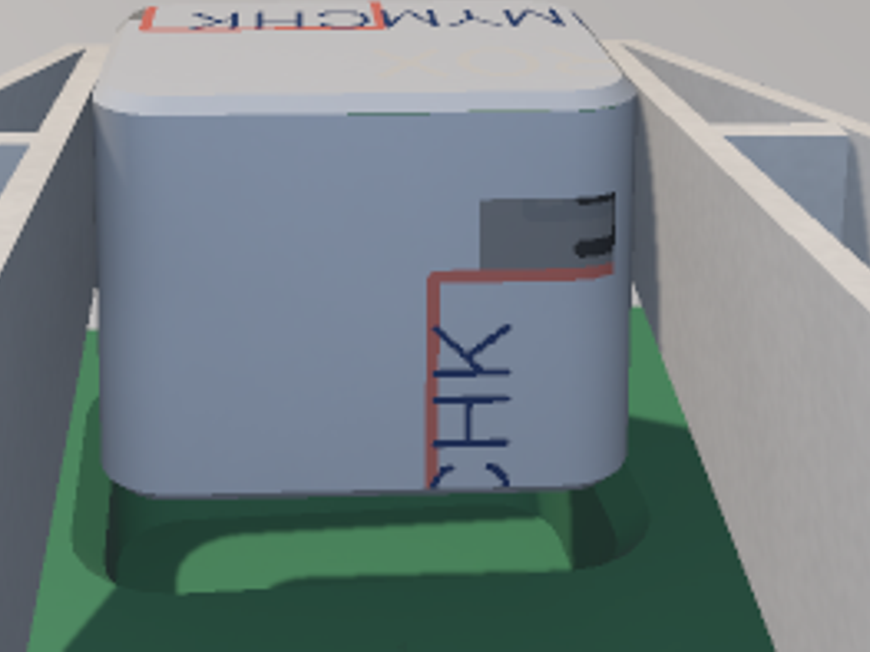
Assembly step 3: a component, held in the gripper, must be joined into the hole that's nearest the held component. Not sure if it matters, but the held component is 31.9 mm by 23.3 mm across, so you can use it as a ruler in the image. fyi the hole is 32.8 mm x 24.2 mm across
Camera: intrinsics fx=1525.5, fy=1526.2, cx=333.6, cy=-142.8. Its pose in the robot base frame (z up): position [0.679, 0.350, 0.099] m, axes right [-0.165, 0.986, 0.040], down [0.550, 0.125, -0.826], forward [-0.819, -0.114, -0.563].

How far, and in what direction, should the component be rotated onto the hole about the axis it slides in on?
3 degrees counterclockwise
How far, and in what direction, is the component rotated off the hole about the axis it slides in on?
3 degrees clockwise
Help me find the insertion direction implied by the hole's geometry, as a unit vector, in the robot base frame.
[0.43, 0.11, -0.90]
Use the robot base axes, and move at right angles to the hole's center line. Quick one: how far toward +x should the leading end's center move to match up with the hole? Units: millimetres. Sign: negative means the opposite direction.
-3
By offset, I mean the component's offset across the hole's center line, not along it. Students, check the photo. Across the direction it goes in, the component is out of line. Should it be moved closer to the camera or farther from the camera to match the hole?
Farther
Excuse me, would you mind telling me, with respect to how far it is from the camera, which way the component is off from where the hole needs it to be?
Too near the camera
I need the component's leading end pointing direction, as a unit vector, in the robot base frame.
[0.43, 0.11, -0.90]
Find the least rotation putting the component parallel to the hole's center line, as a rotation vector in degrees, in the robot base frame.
[0, 0, 0]
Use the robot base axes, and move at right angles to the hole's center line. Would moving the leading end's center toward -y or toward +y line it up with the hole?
-y
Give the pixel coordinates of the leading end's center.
(358, 403)
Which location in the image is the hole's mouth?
(351, 455)
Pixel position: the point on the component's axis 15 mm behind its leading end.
(358, 184)
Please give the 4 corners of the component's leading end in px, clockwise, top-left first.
(141, 333), (556, 325), (623, 489), (109, 501)
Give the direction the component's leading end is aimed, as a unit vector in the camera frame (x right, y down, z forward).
[0.00, 0.99, 0.15]
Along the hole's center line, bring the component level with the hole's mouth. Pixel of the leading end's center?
(358, 484)
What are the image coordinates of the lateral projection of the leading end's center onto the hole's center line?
(351, 378)
